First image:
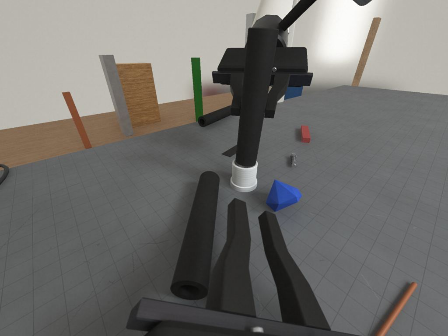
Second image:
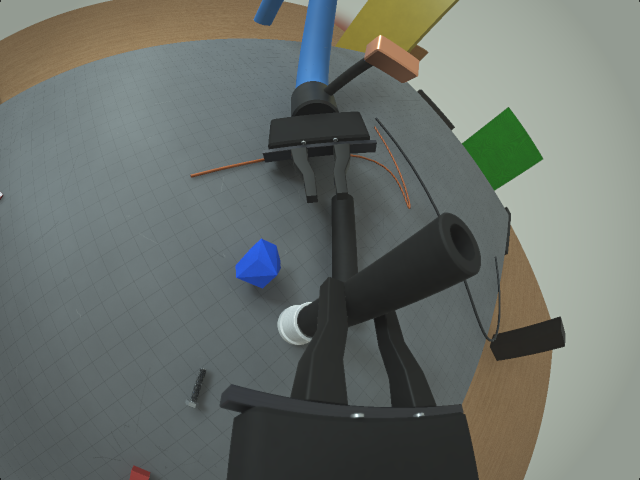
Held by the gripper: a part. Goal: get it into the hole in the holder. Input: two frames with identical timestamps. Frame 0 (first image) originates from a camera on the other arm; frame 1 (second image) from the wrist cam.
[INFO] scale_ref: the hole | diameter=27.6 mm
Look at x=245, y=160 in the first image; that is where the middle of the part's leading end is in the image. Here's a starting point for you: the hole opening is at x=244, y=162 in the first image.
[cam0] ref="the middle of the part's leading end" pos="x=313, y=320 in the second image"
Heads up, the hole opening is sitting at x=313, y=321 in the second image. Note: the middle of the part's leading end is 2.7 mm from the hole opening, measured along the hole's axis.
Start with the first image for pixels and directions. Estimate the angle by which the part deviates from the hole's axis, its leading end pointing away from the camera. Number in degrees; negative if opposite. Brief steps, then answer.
If it were straight, the part would be seen about 61° from end-on
It's seen about 57° from end-on
Its tail end leans 61 - 57 = 4° closer to the camera, so its leading end points farther from the camera
Final answer: 4
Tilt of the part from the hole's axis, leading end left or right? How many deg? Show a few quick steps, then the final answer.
Leading end at x=245, y=160
50 mm back along its center line: x=250, y=123
If it were straight, that would be at x=248, y=122
The difference has a component of 2.4 px right
At about 0.9 px/mm, that's 2.4 / 0.9 = 2.7 mm
Its tail end leans asin(2.7 / 50) = 3° that way, so its leading end points left
Final answer: 3° left
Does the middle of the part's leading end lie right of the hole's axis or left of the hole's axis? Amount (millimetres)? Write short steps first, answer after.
Leading end at x=245, y=160, hole at x=244, y=162
Gap along the axis ≈ 2.7 mm
Pushed straight in, it lands at x=245, y=162
Its miss has a component of 0.7 px right
Scale that way ≈ 0.79 px/mm
Offset = 0.7 / 0.79 = 0.9 mm
Final answer: 0.9 mm right
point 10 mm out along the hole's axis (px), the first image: x=245, y=155
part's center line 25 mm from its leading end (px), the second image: x=328, y=314
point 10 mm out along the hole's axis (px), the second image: x=318, y=320
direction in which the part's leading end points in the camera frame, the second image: [-0.43, 0.46, 0.78]
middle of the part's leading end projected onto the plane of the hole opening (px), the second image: x=312, y=321
